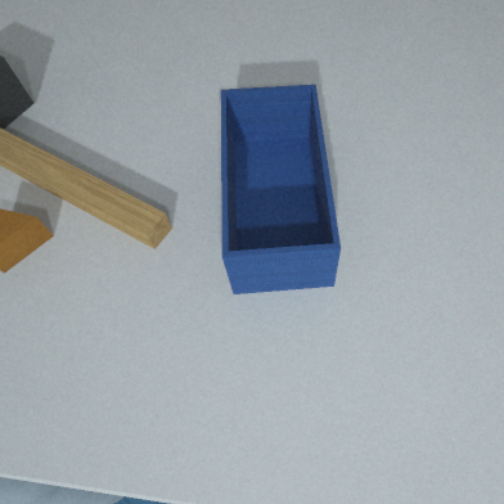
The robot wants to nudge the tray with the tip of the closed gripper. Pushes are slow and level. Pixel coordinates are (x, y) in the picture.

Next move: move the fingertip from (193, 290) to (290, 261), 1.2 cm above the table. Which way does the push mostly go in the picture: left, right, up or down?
right

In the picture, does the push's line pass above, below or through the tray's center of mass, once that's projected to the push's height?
Below it

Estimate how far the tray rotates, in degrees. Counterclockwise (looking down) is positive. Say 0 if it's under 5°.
36
